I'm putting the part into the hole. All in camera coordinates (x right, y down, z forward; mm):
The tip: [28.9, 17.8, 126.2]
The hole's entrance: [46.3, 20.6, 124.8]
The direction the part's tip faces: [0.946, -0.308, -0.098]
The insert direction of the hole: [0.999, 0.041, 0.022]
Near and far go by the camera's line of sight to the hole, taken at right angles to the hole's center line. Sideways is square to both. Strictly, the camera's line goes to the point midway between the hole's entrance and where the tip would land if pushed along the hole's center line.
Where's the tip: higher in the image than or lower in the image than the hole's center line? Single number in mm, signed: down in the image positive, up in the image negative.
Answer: -2
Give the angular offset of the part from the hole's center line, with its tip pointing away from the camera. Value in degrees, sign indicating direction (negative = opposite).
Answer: -10.1
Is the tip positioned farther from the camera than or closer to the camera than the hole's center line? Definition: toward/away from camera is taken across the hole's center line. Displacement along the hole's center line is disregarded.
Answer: Farther
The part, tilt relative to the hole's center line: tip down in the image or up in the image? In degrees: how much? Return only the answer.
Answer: Up, 19.1°
